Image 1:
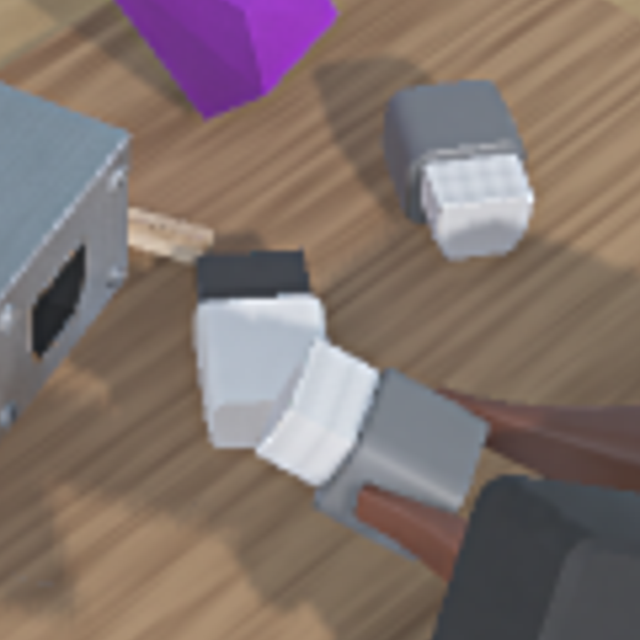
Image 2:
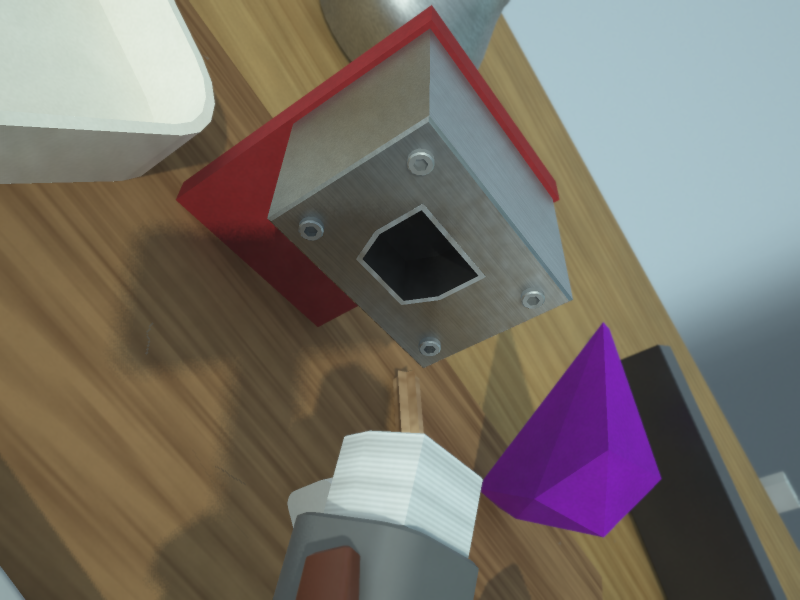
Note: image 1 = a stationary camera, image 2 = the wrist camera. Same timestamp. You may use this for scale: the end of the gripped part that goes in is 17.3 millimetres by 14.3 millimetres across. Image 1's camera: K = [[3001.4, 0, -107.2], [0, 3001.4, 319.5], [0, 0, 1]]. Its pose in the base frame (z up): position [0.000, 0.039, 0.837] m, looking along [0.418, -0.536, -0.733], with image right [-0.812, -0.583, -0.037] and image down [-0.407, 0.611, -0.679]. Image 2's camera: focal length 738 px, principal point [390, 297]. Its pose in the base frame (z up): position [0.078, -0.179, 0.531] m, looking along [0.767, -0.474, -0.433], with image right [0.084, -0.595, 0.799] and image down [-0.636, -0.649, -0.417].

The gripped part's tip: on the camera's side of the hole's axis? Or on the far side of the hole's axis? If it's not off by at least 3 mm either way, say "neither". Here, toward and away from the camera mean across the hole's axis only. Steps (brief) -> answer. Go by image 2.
Image 2: tip at [410, 453], hole at [416, 262]
Image 1: tip at [283, 400], hole at [57, 305]
Let g be the gap along the axis, d the offset away from image 2's camera, and s the offset to the right in image 2
s ≈ -0.2 mm
In image 2 it looks 26.4 mm out along the axis: 0.64 g + 0.76 d = 26.4
In image 1 it looks 38.5 mm out along the axis: 0.94 g + 0.32 d - 0.08 s = 38.5
Solving: g = 40.8 mm, d = 0.4 mm
Answer: neither

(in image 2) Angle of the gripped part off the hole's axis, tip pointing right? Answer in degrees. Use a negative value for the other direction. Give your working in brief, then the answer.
Tip at [410, 453]
10 mm back along its center line: [393, 526]
If it were straight, that would be at [408, 518]
The difference has a component of 15.0 px left
At about 7.68 px/mm, that's 15.0 / 7.68 = 2.0 mm
Its tail end leans asin(2.0 / 10) = 12° that way, so its tip points right
Answer: 12

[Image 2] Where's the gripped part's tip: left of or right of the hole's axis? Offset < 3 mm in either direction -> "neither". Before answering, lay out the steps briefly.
Tip at [410, 453], hole at [416, 262]
Gap along the axis ≈ 40.8 mm
Pushed straight in, it lands at [415, 263]
Its miss has a component of 1.1 px left
Scale that way ≈ 5.6 px/mm
Offset = 1.1 / 5.6 = 0.2 mm
Answer: neither

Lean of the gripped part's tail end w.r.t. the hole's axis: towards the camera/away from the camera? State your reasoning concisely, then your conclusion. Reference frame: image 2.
If it were straight, the gripped part would be seen about 55° from end-on
It's seen about 75° from end-on
Its tail end leans 75 - 55 = 20° away from the camera, so its tip points towards the camera
Answer: Away

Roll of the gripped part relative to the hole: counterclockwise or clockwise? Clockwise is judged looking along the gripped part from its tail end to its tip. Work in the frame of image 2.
Clockwise
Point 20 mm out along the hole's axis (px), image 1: [166, 350]
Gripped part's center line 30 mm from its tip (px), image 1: [450, 491]
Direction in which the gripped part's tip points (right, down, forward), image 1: [-0.88, -0.48, 0.00]
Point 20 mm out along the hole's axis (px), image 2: [414, 343]
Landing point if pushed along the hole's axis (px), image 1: [57, 306]
